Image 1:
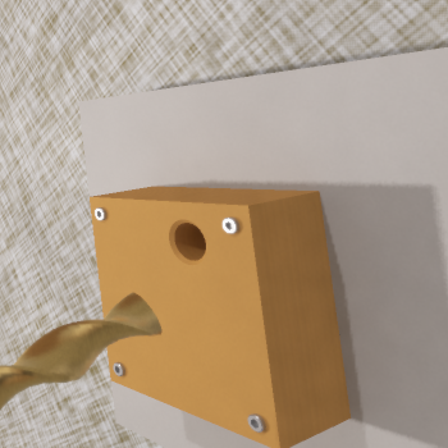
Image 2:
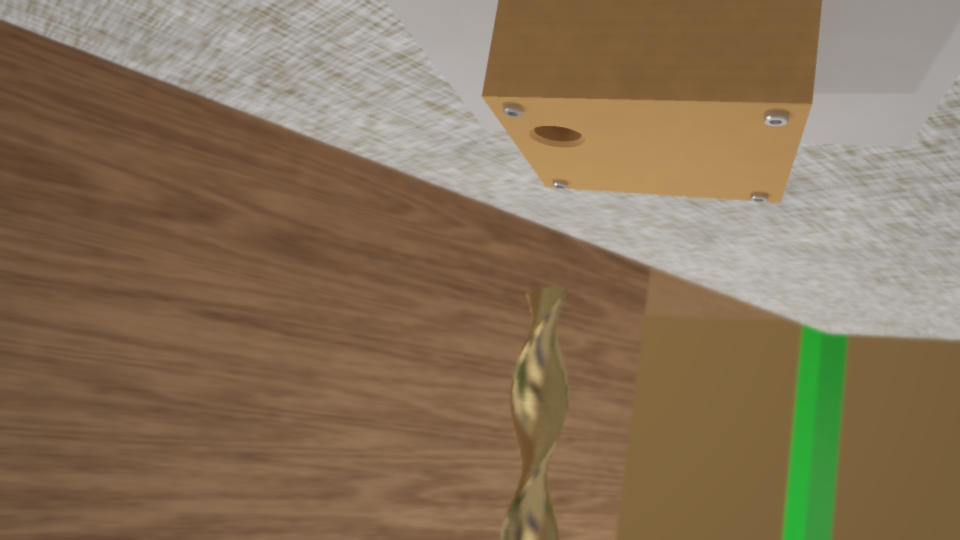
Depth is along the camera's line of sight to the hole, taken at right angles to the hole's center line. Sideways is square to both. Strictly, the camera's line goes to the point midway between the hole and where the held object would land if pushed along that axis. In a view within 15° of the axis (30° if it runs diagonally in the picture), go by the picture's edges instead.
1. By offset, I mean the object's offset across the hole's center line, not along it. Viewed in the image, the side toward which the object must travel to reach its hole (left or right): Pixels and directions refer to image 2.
Left
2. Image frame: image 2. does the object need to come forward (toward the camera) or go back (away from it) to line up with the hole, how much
back, 21.9 mm
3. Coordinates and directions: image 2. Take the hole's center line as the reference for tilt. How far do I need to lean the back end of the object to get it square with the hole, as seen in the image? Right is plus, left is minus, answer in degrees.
-5°
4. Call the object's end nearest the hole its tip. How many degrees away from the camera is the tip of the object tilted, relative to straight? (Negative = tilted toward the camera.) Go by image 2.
6°
